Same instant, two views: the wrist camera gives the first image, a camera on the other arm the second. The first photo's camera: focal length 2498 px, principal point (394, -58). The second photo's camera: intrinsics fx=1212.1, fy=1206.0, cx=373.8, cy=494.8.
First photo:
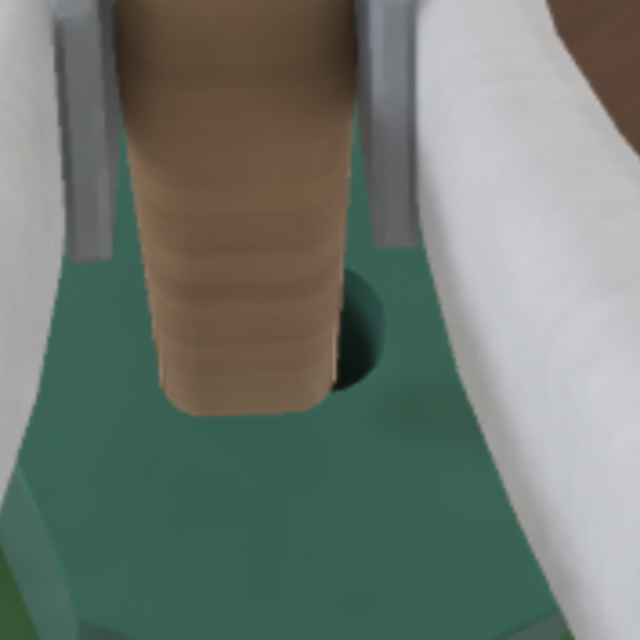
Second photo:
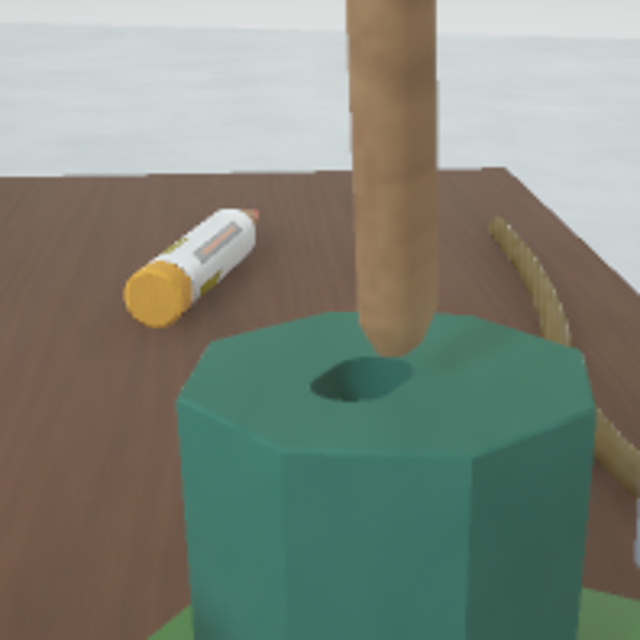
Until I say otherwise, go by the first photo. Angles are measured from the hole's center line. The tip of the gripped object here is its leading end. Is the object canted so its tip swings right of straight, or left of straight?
Right
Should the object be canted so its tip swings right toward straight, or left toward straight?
Left
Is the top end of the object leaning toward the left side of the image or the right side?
Left side
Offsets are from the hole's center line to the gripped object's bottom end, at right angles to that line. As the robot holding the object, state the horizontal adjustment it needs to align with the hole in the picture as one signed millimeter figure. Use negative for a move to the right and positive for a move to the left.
-1.3 mm
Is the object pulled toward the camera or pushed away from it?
pulled
